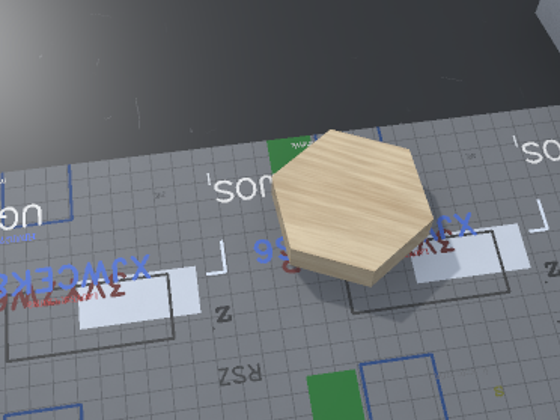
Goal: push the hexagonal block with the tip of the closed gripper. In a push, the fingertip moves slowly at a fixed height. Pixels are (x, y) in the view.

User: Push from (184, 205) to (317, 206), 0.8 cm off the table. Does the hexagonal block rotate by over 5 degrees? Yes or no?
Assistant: No

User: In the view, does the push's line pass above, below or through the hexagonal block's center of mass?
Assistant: Through it

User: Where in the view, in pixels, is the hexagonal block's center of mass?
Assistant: (350, 206)

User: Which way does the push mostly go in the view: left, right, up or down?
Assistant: right
